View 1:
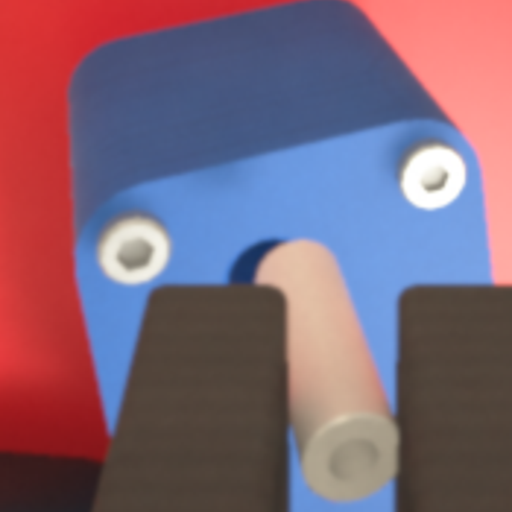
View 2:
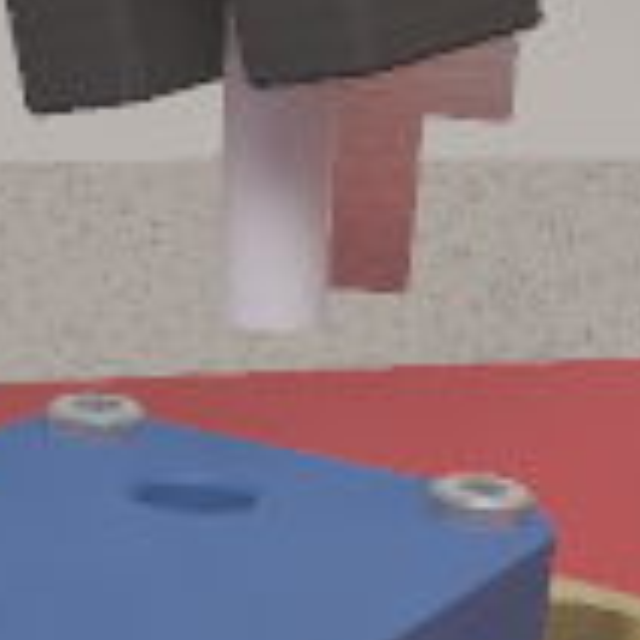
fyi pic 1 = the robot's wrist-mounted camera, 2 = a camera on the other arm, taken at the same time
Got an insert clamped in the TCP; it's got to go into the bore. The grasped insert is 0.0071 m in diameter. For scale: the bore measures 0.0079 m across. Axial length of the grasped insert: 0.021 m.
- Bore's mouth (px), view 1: (270, 280)
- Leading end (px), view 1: (297, 277)
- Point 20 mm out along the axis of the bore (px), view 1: (318, 423)
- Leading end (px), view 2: (272, 317)
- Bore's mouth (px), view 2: (193, 491)
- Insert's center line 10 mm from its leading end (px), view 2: (277, 166)
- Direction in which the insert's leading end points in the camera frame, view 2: [-0.03, 0.93, 0.38]
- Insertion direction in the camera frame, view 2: [-0.08, 0.92, 0.37]
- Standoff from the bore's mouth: 11 mm
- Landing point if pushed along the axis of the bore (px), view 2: (259, 472)
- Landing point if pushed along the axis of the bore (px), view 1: (273, 215)
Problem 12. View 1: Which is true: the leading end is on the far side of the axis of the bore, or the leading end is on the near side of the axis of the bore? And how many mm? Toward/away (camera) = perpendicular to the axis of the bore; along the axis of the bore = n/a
6 mm to the near side
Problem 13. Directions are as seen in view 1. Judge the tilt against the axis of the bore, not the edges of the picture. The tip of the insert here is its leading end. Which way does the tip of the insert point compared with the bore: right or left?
Right
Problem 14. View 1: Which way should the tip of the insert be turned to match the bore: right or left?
Left
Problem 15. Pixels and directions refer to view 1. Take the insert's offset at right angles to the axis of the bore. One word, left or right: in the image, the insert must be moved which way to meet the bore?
left
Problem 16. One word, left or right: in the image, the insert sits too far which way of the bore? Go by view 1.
right
